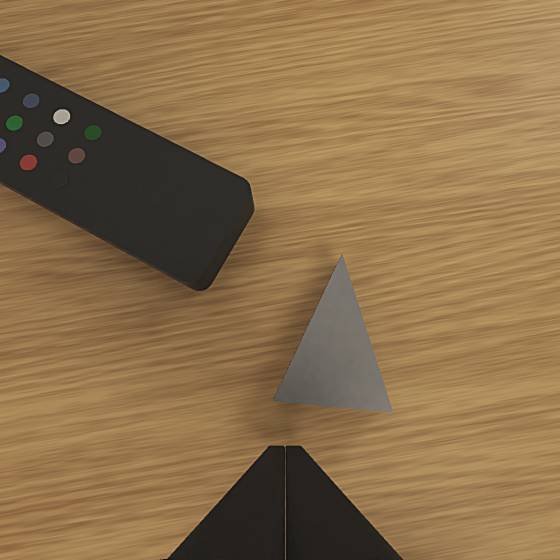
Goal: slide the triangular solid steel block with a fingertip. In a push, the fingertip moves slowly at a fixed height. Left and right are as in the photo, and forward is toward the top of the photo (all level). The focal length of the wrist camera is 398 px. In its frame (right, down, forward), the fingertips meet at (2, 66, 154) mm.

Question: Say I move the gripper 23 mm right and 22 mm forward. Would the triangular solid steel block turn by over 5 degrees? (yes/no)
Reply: yes

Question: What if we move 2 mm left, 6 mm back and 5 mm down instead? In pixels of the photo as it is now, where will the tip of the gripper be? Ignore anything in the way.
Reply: (279, 463)
